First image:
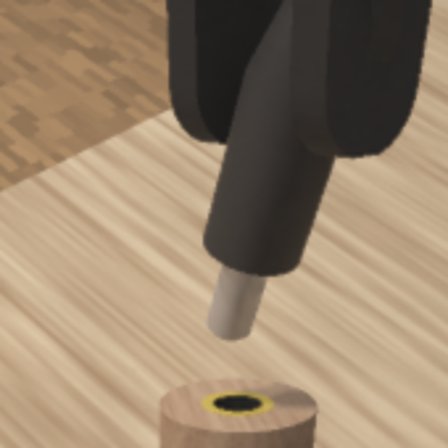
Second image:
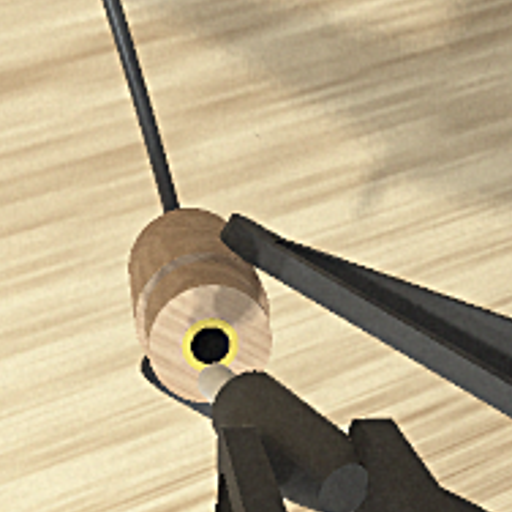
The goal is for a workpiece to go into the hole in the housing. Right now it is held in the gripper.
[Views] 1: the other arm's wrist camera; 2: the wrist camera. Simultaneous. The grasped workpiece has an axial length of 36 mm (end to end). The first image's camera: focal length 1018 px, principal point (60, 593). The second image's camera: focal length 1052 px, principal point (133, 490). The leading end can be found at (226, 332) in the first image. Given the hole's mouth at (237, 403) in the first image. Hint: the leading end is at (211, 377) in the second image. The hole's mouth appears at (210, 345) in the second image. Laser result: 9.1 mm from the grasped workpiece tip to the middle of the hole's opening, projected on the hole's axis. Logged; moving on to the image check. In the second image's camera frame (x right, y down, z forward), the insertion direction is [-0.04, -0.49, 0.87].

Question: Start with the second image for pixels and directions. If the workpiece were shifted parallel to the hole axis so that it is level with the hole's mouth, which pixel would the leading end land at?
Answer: (204, 354)
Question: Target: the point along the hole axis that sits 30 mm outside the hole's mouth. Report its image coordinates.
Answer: (234, 430)
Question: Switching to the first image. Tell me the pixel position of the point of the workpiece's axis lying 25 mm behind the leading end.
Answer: (288, 124)
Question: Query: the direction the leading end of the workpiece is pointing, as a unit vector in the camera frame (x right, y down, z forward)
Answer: [-0.13, 0.66, 0.74]
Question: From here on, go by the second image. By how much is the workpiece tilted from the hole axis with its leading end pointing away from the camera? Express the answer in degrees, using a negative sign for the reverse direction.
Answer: -7
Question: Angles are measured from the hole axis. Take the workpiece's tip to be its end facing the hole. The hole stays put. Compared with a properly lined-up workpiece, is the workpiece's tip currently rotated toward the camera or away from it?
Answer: The tip is rotated 7° toward the camera.
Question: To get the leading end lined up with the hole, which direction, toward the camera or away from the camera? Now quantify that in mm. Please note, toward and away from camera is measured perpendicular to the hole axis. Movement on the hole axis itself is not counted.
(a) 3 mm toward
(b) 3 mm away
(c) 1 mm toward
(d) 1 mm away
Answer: c
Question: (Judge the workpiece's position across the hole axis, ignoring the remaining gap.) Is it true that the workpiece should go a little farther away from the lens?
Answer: No
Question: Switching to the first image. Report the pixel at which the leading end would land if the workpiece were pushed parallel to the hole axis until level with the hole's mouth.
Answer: (223, 404)
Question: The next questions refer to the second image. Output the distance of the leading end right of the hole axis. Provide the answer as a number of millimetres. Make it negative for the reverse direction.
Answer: -1
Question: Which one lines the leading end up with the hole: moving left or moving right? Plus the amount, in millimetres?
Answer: Right, 1 mm
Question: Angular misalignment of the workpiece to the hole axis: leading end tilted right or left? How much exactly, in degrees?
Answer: Left, 19 deg
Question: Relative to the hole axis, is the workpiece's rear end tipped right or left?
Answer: Right
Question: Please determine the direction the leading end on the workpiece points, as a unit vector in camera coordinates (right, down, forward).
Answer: [-0.39, -0.47, 0.79]
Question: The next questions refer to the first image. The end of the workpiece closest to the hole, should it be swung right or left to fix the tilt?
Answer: It should be swung right.
